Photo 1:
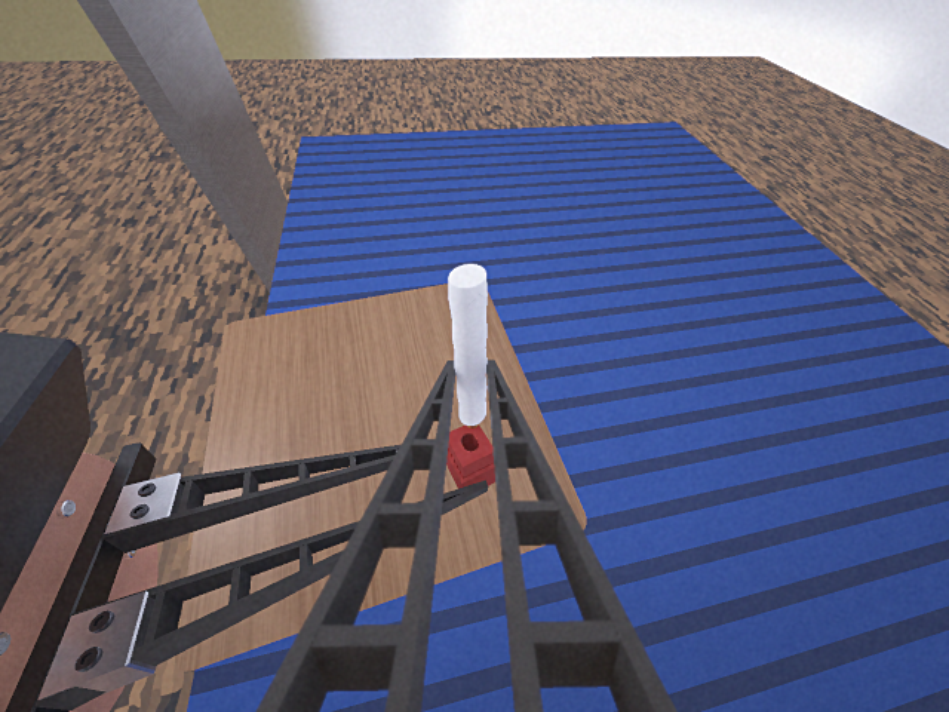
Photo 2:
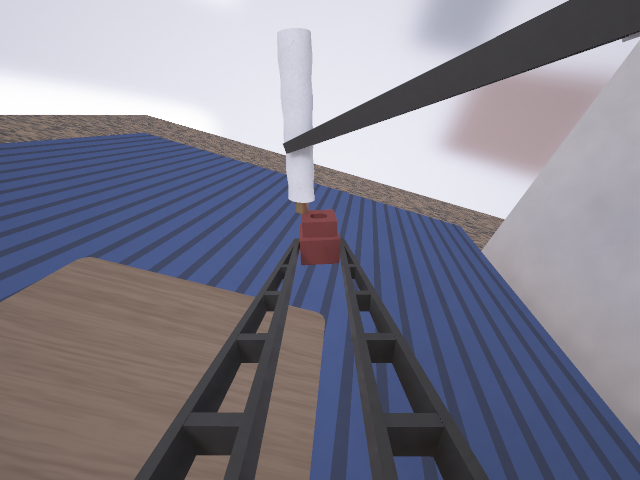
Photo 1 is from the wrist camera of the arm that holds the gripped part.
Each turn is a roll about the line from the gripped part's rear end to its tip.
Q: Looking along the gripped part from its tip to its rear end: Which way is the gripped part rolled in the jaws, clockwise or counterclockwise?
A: counterclockwise
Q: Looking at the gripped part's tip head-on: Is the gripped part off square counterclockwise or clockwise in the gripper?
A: counterclockwise
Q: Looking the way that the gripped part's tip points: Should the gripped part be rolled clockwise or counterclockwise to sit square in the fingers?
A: counterclockwise
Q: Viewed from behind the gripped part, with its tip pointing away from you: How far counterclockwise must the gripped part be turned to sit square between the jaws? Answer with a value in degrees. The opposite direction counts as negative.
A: 15
